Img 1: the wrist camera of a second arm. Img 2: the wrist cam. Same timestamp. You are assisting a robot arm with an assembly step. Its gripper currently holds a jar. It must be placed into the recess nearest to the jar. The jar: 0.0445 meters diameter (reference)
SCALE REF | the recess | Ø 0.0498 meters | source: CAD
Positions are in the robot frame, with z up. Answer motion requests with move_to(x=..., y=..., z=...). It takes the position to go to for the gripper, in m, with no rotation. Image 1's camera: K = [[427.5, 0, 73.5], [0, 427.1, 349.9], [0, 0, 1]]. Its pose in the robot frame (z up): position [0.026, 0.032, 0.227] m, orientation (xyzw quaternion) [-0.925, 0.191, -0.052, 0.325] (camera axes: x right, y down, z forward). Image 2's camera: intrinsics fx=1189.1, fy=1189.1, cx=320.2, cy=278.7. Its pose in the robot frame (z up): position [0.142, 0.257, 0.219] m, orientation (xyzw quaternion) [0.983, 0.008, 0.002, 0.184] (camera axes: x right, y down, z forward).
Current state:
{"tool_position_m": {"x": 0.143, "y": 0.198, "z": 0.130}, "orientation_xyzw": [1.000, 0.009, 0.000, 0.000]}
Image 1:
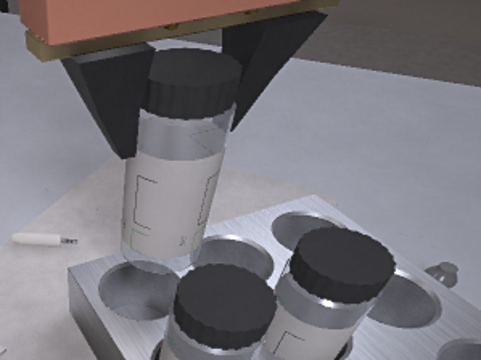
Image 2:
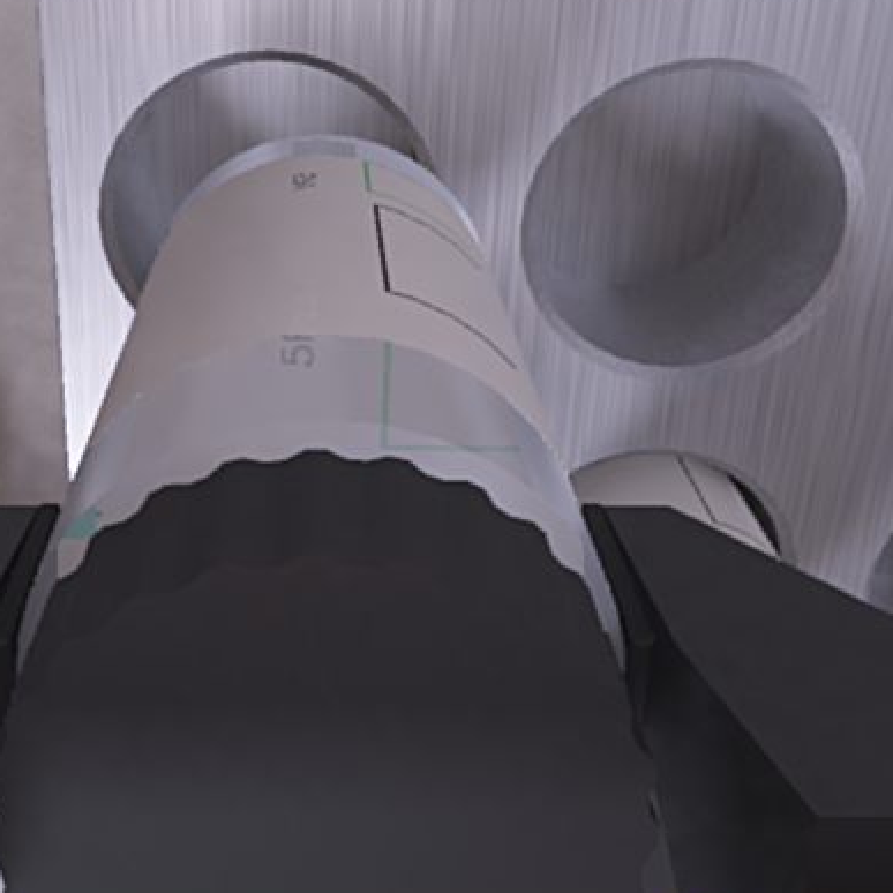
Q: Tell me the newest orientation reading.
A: [1.000, 0.009, 0.000, 0.000]
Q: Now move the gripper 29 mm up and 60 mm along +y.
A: move_to(x=0.143, y=0.258, z=0.159)
